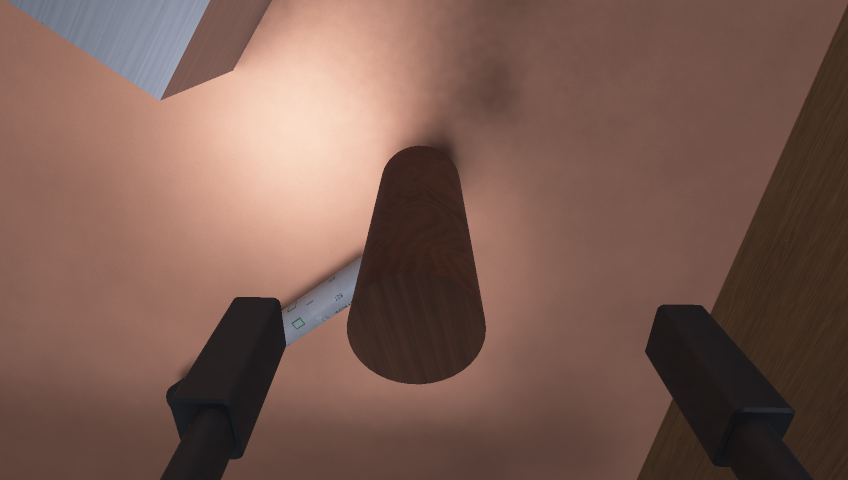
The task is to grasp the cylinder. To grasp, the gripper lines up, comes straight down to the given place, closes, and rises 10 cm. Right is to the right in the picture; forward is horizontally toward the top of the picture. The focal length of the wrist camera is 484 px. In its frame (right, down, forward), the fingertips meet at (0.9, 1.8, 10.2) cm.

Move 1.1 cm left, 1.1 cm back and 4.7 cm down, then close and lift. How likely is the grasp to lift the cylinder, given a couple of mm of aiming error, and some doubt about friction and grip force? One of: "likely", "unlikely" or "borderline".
likely
